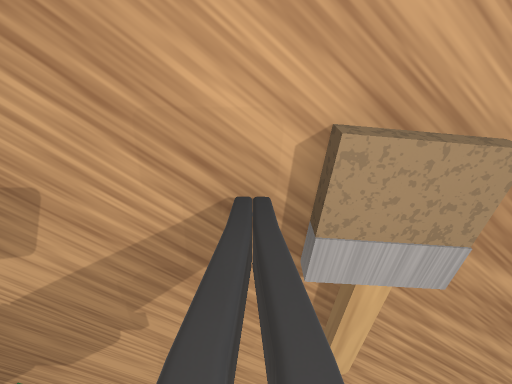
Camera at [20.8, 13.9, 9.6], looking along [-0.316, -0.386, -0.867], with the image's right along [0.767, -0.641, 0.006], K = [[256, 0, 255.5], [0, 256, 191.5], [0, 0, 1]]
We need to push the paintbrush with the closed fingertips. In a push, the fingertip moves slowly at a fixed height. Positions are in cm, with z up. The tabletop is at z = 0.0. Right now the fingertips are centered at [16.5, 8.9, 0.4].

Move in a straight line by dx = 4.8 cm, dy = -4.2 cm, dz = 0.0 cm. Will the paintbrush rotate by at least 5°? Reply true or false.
true
